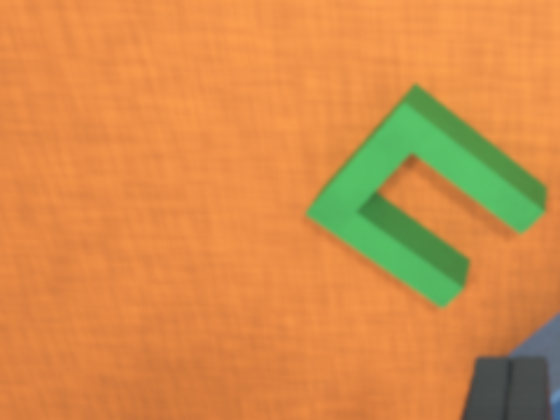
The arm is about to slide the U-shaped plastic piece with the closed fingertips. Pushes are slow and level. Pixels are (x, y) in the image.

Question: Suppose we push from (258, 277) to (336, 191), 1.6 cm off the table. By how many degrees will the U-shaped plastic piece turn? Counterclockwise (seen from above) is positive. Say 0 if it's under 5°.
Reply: -18
